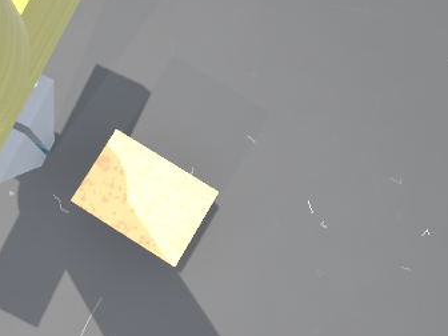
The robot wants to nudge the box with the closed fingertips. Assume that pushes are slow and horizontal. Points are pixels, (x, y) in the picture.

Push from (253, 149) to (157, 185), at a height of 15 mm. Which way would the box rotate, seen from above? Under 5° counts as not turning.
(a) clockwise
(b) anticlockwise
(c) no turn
c
